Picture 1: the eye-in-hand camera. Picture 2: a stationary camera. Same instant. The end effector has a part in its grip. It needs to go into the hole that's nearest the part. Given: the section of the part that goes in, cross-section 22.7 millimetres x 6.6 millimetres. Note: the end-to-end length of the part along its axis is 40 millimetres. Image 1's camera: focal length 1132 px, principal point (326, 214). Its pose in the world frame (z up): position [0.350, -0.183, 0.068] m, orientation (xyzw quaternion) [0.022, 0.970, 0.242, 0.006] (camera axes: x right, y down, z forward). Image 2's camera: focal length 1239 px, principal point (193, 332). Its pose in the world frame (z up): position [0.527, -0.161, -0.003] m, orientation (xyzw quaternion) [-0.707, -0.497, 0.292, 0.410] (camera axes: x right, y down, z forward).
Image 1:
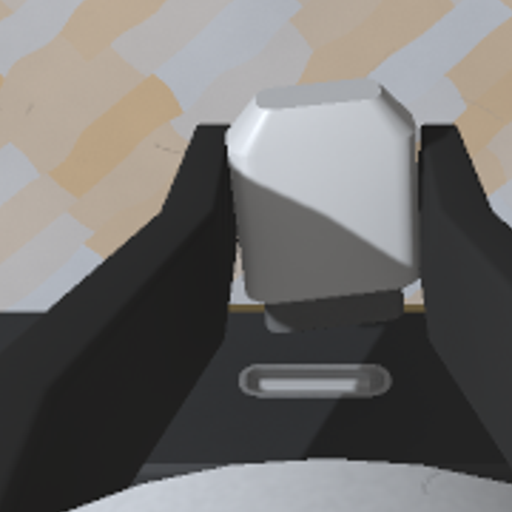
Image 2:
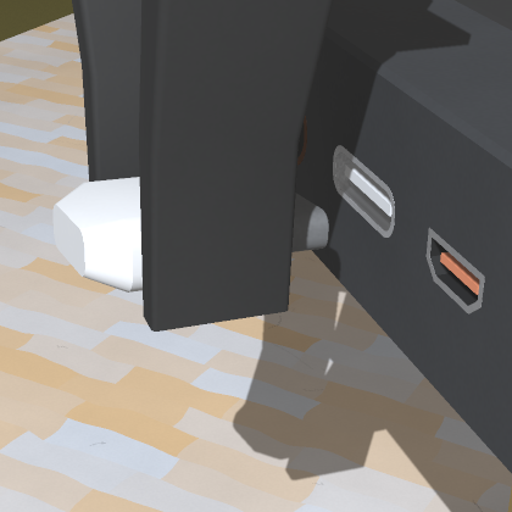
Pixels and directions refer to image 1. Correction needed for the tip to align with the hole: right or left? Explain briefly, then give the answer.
Tip at (335, 315), hole at (314, 379)
Gap along the axis ≈ 9.8 mm
Pushed straight in, it lands at (334, 364)
Its miss has a component of 19.9 px right
Scale that way ≈ 5.99 px/mm
Offset = 19.9 / 5.99 = 3.3 mm
Answer: Left
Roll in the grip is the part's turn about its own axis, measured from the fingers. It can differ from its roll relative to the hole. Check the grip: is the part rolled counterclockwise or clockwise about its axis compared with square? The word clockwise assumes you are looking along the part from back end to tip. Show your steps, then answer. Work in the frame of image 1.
Across its tip, its midline runs from (266, 323) to (403, 307)
Square in the fingers, that would run from (266, 319) to (403, 312)
So it's rolled about 6° counterclockwise
Answer: Counterclockwise
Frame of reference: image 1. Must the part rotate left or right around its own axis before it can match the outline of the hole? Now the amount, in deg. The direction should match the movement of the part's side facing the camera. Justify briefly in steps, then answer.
Across its tip, its midline runs from (266, 323) to (403, 307)
Matched to the hole, that would run from (266, 319) to (403, 311)
So it's rolled about 6° right
Answer: Left, 6°
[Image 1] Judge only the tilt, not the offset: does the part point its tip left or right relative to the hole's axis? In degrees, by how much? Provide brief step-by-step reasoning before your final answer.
Tip at (335, 315)
30 mm back along its center line: (322, 154)
If it were straight, that would be at (335, 149)
The difference has a component of 13.1 px left
At about 6.6 px/mm, that's 13.1 / 6.6 = 2.0 mm
Its back end leans asin(2.0 / 30) = 4° that way, so its tip points right
Answer: Right, 4°
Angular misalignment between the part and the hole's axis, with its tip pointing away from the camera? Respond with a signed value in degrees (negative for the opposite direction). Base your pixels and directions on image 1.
+3
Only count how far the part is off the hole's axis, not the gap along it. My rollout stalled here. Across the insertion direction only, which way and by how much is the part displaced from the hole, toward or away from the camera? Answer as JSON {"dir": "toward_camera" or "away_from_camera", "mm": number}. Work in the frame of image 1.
{"dir": "away_from_camera", "mm": 4.2}
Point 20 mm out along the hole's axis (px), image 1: (314, 276)
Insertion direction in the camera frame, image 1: [0.00, 0.88, 0.47]
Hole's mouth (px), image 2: (362, 190)
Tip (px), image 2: (299, 213)
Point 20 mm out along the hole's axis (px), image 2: (248, 204)
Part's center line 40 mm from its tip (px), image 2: (69, 239)
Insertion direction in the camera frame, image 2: [0.96, -0.15, 0.25]
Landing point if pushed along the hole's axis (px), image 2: (352, 205)
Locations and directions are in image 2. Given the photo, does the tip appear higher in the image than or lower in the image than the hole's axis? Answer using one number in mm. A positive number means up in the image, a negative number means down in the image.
-2.4
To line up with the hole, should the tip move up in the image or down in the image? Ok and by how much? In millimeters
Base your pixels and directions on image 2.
Up, 2.4 mm
